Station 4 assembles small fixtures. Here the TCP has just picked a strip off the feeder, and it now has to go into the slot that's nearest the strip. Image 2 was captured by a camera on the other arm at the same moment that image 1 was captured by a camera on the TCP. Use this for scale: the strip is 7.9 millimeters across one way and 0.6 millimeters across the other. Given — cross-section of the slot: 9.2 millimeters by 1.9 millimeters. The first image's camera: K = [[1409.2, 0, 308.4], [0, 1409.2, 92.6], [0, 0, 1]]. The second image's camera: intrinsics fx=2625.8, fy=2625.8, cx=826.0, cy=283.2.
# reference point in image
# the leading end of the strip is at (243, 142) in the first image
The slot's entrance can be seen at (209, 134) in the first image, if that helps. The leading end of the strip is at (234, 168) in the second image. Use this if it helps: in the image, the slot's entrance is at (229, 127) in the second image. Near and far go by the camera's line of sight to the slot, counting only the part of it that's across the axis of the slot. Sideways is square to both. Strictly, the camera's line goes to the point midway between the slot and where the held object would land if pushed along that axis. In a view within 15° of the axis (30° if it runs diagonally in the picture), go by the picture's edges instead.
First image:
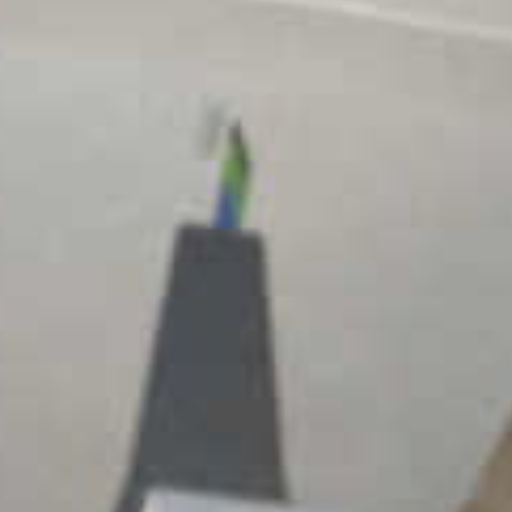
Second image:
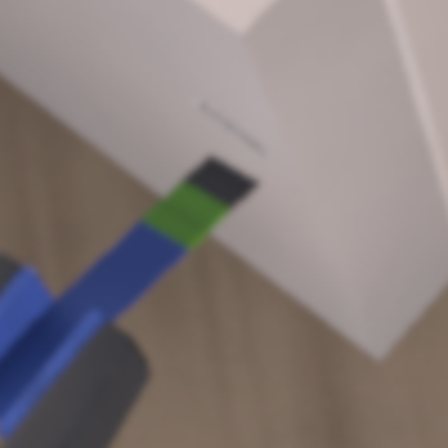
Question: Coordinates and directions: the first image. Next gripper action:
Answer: Swing the strip's tail end 5° right, pivoting on its tip. Roll it 23° clockwise, as seen from its tail end. Shift the strip 4.1 mm left and 1.4 mm away from the camera. Then guide it straight in.
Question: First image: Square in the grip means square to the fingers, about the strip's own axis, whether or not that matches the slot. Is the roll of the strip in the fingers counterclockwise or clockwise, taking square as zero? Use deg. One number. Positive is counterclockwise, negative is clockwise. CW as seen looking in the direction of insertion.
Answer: +23
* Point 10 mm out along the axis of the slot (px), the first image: (203, 194)
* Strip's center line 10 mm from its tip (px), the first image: (231, 203)
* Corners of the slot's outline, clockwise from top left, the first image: (208, 106), (223, 108), (210, 162), (195, 160)
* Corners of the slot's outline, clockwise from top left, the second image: (193, 97), (261, 148), (264, 156), (197, 105)
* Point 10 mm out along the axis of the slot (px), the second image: (161, 198)
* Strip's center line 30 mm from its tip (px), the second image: (17, 373)
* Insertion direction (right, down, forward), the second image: [0.61, -0.74, 0.30]
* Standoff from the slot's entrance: 2.3 mm
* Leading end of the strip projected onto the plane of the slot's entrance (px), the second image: (249, 153)
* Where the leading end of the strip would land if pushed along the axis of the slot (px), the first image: (243, 129)
